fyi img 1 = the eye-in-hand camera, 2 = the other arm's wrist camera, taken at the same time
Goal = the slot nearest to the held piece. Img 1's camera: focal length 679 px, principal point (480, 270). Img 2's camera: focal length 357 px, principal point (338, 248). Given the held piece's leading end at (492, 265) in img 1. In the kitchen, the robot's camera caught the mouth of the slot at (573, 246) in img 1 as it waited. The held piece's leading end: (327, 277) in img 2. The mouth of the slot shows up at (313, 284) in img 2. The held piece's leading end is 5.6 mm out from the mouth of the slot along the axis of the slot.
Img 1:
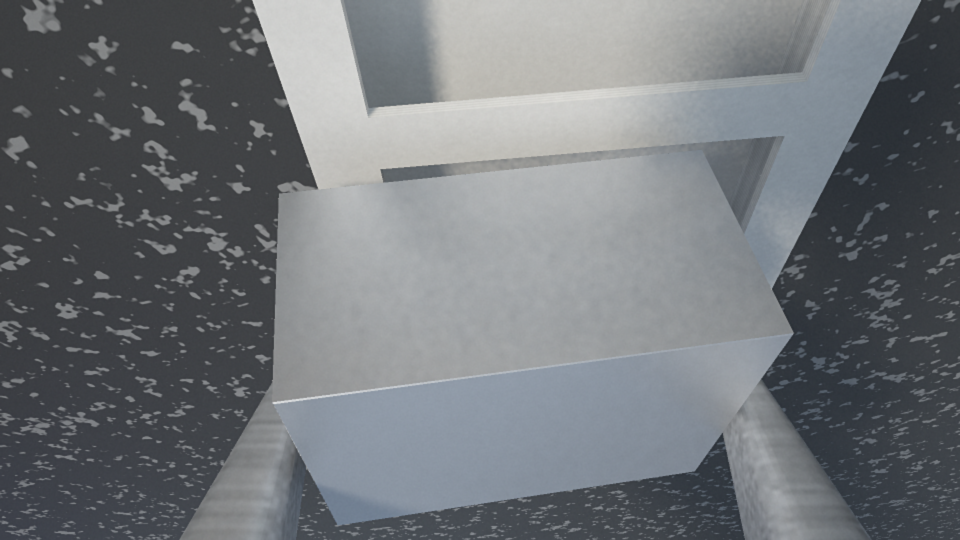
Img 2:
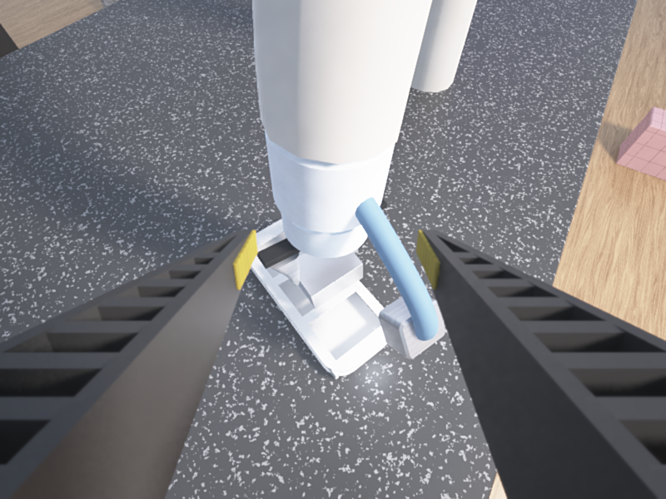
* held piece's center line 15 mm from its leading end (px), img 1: (512, 361)
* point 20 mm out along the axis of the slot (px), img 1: (596, 367)
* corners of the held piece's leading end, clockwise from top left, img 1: (278, 192), (701, 149), (640, 316), (332, 355)
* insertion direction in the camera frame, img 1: [-0.07, -0.80, 0.60]
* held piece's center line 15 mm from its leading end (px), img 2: (326, 269)
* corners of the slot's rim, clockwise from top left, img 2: (277, 284), (324, 255), (349, 283), (302, 316)
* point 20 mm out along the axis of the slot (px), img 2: (312, 273)
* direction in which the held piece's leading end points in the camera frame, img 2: [0.06, 0.50, 0.86]
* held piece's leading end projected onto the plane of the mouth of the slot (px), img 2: (327, 280)
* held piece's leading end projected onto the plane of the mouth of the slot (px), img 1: (489, 234)
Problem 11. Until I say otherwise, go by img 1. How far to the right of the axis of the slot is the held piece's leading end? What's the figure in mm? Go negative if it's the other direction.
-11.6
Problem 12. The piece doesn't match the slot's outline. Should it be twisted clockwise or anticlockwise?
anticlockwise
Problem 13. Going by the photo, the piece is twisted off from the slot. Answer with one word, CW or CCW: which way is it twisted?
CW
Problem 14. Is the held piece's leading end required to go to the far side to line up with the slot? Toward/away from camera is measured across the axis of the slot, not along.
yes
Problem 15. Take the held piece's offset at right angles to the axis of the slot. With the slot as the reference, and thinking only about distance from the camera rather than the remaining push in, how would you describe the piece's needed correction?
Further from the camera
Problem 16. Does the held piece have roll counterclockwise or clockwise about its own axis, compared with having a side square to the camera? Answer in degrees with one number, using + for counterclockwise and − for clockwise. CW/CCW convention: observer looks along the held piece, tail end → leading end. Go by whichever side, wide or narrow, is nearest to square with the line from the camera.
-8
